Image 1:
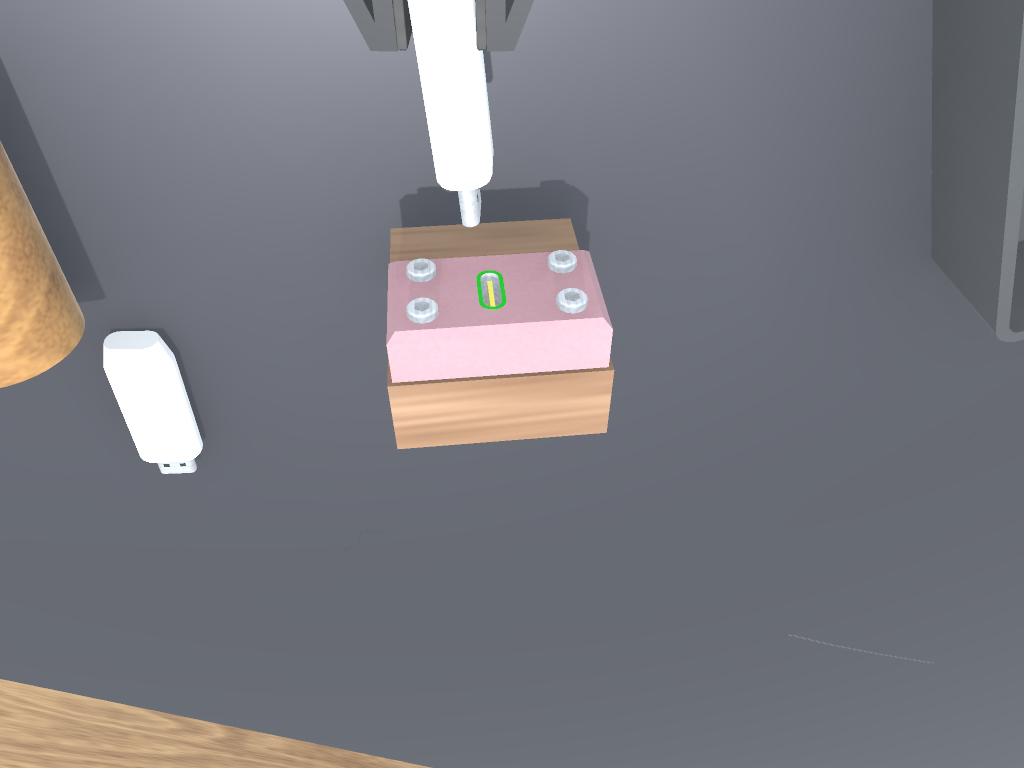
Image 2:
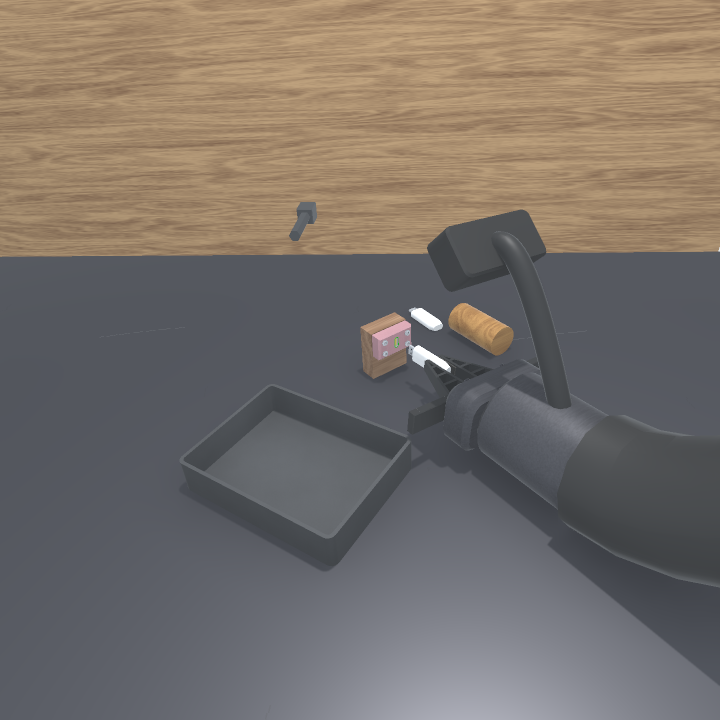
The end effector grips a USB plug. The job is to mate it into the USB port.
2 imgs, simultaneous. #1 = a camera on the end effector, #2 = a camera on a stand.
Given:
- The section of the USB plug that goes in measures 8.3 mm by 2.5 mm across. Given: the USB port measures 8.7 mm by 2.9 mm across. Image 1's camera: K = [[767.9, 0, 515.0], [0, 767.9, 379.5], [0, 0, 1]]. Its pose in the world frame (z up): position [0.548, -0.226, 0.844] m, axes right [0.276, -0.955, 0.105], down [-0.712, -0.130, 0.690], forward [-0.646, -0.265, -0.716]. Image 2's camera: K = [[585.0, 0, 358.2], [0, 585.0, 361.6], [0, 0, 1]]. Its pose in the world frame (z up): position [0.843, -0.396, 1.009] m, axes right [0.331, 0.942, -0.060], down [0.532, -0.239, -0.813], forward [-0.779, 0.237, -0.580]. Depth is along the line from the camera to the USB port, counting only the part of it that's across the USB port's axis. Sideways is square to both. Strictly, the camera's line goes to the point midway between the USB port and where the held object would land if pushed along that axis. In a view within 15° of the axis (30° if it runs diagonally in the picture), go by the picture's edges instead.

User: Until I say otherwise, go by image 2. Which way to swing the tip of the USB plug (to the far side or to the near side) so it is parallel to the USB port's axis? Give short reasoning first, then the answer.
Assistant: If it were straight, the USB plug would be seen about 50° from end-on
It's seen about 55° from end-on
Its back end leans 55 - 50 = 5° to the far side, so its tip points to the near side
Final answer: far side

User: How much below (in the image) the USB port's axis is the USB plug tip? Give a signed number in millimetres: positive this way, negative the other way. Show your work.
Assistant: Tip at [409, 349], USB port at [396, 342]
Gap along the axis ≈ 13.4 mm
Pushed straight in, it lands at [398, 341]
Its miss has a component of 1.7 px toward the top of the picture
Scale that way ≈ 1.25 px/mm
Offset = 1.7 / 1.25 = 1.4 mm
Final answer: -1.4

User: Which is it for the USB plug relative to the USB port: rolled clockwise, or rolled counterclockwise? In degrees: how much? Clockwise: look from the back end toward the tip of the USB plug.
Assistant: 6° clockwise

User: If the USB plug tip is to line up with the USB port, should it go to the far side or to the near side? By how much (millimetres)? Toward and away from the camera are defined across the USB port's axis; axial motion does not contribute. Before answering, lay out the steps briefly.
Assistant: Image 2: tip at [409, 349], USB port at [396, 342]
Image 1: tip at [472, 213], USB port at [491, 289]
Let g be the gap along the axis, d the offset away from image 2's camera, and s the offset downward in image 2
s ≈ -1.3 mm
In image 2 it looks 11.4 mm out along the axis: 0.75 g + 0.66 d = 11.4
In image 1 it looks -2.4 mm across the axis (right is positive): -0.72 d + 0.69 s = -2.4
Solving: g = 13.4 mm, d = 2.1 mm
Final answer: 2.1 mm to the near side
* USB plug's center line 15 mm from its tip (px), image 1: [458, 111]
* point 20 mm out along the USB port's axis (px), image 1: [487, 173]
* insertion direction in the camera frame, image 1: [0.00, 0.72, 0.69]
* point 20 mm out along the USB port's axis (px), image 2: [412, 353]
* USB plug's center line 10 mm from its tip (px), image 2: [418, 354]
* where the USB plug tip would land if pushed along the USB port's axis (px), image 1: [475, 287]

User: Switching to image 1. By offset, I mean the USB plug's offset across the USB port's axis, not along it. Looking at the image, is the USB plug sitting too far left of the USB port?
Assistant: Yes

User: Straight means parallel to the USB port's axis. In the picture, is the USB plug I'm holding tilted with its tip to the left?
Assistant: No
